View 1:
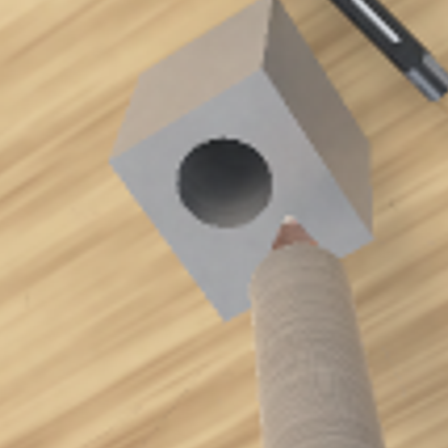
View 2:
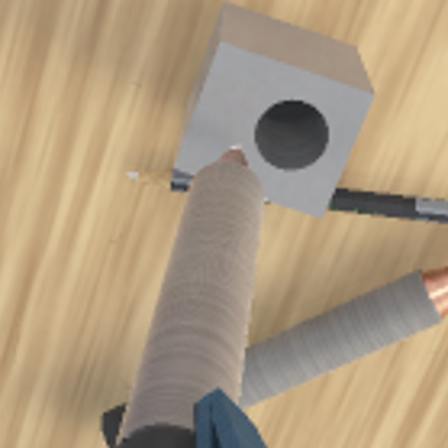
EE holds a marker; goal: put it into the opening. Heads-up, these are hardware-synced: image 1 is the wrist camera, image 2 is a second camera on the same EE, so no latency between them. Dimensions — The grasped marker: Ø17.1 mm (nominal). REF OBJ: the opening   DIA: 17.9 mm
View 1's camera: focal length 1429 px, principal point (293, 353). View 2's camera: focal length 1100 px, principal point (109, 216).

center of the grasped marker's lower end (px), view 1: (289, 218)
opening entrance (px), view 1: (224, 183)
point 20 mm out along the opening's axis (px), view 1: (216, 229)
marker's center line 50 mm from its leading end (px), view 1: (309, 350)
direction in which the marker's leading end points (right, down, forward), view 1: [-0.06, -0.49, 0.87]
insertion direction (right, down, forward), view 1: [0.03, -0.50, 0.87]
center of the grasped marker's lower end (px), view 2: (236, 147)
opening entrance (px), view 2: (291, 135)
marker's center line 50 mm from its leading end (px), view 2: (217, 239)
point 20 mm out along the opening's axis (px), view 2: (294, 162)
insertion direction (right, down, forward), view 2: [0.11, -0.37, 0.92]
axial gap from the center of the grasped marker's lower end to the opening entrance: 1 mm
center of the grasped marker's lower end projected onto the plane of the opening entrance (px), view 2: (236, 145)
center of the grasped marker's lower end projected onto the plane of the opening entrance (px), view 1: (289, 215)
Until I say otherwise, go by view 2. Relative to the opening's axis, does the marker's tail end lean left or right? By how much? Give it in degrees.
left, 4°
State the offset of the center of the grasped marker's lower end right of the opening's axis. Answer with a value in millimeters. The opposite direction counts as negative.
-13
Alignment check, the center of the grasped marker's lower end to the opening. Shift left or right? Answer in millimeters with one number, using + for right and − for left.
13
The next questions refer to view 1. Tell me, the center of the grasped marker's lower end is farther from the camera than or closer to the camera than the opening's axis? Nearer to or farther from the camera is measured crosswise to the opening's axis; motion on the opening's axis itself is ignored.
farther
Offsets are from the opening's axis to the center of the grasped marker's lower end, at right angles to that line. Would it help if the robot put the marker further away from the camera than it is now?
No
